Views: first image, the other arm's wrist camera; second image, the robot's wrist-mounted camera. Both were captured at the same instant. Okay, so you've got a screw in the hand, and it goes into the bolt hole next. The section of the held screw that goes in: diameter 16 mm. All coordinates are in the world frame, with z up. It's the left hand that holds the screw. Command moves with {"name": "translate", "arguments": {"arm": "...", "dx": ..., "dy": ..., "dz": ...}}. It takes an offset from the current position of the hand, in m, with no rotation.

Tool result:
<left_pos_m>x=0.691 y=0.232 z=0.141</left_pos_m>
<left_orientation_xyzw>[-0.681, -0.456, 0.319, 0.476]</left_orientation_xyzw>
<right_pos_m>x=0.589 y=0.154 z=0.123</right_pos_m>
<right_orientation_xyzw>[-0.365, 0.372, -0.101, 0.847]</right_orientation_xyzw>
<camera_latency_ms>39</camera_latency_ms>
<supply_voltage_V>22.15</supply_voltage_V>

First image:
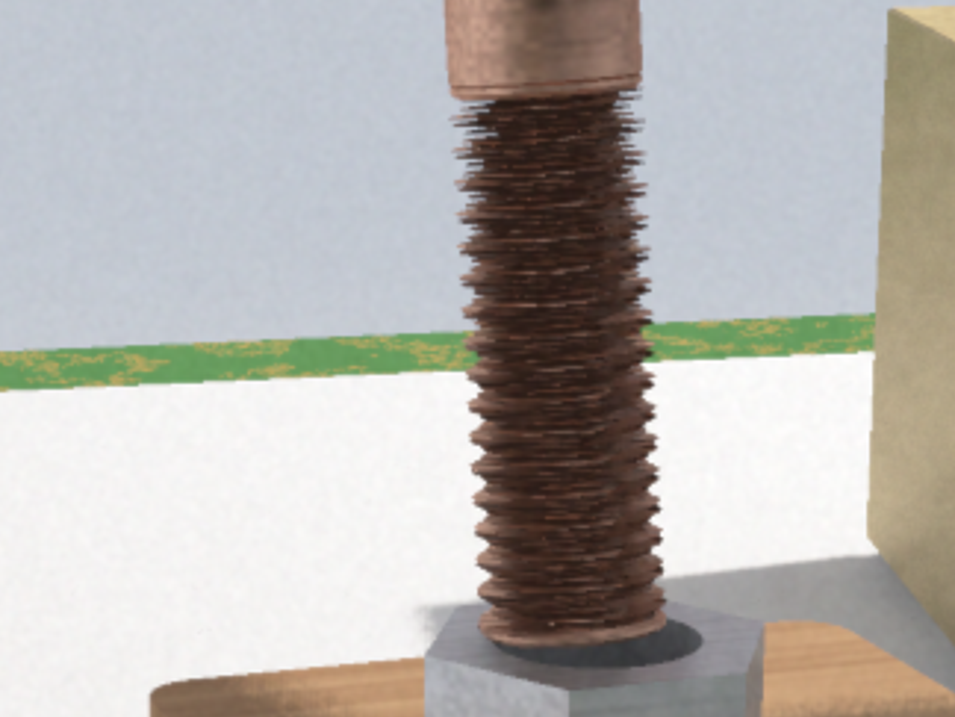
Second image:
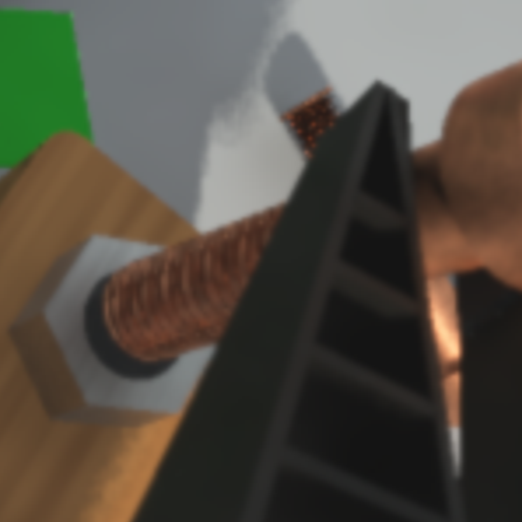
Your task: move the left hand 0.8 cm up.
{"name": "translate", "arguments": {"arm": "left", "dx": 0.000, "dy": 0.000, "dz": 0.008}}
